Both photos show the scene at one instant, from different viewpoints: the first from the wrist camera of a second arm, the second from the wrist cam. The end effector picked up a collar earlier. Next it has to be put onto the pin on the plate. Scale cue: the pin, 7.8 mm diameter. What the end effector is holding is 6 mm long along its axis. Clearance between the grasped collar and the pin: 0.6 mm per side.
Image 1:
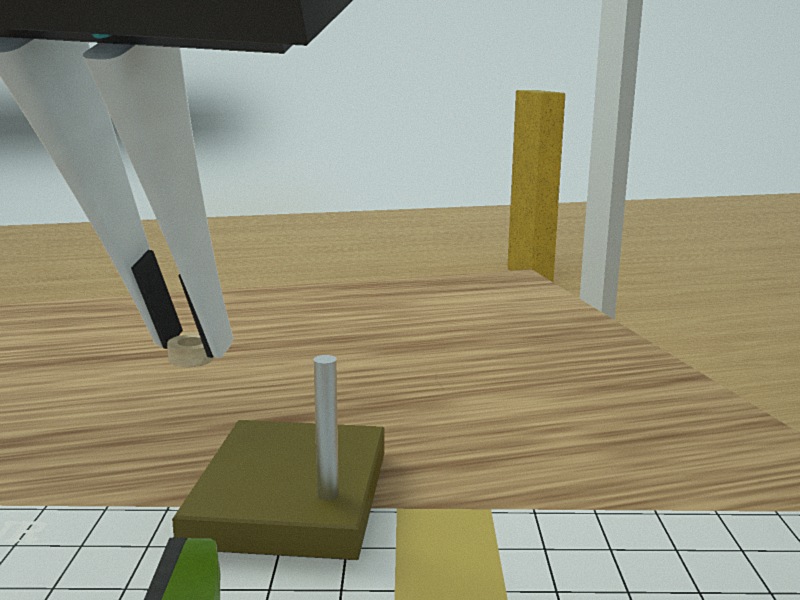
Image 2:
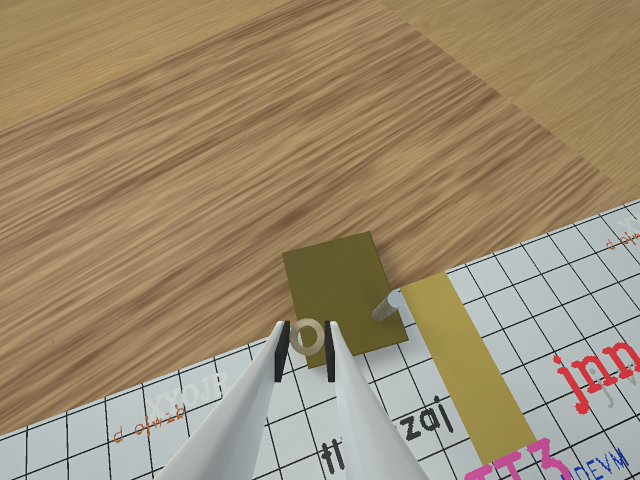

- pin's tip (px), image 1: (325, 359)
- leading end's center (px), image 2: (307, 337)
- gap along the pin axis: 0.3 mm
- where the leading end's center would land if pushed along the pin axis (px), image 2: (307, 337)
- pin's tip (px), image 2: (396, 299)
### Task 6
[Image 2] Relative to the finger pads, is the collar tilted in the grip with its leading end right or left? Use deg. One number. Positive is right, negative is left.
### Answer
1
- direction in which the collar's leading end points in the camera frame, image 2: [0.00, 0.39, 0.92]
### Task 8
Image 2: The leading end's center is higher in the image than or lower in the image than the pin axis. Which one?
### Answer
lower
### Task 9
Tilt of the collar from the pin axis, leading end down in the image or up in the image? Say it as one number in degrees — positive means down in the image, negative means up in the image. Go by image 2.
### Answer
0
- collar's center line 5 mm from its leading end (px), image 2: (307, 336)
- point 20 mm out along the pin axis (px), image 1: (323, 303)
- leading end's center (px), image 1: (191, 359)
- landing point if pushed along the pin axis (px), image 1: (191, 360)
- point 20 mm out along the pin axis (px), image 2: (406, 290)
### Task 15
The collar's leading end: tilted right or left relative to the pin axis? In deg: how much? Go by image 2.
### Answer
1 degree left
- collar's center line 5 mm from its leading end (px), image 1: (191, 345)
